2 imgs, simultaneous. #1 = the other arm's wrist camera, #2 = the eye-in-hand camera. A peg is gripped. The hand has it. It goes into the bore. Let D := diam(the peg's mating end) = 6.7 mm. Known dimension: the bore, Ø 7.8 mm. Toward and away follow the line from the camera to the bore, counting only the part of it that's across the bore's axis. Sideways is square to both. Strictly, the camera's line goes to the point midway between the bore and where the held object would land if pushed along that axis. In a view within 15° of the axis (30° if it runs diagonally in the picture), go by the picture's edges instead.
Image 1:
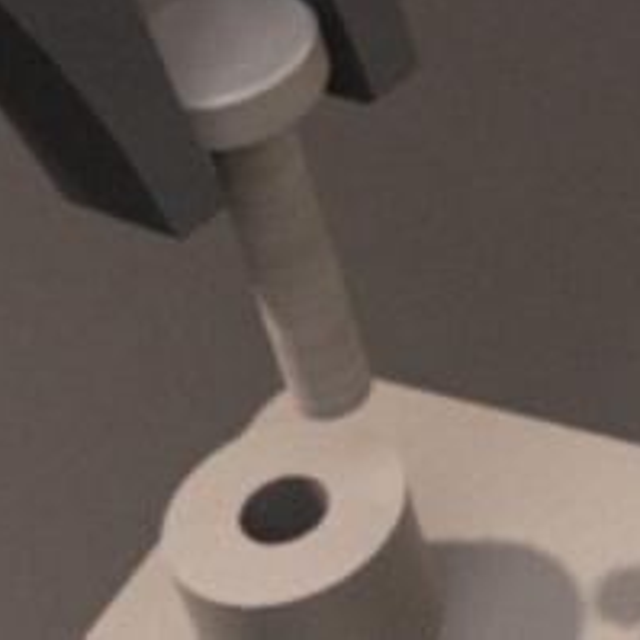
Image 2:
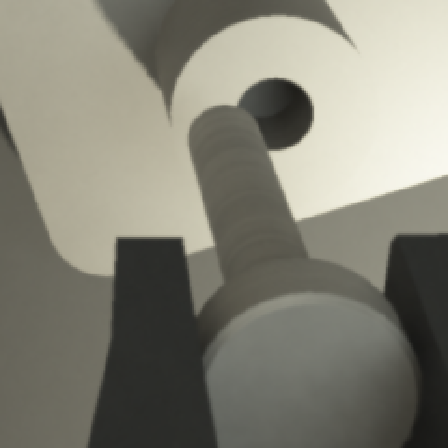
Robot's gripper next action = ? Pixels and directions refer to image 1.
Move the peg 6.8 mm left and 0.9 mm toward the camera. Then slide it straight in.
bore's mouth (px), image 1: (284, 509)
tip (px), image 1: (332, 391)
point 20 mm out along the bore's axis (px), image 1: (227, 347)
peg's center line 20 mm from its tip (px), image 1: (277, 221)
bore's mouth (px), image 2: (274, 114)
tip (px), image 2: (223, 139)
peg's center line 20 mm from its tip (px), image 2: (259, 248)
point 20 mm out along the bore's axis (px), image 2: (315, 211)
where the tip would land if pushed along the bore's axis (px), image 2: (209, 94)
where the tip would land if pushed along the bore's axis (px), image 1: (359, 473)
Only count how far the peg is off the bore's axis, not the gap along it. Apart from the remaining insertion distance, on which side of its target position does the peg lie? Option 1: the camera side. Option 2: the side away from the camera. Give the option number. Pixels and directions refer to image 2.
1
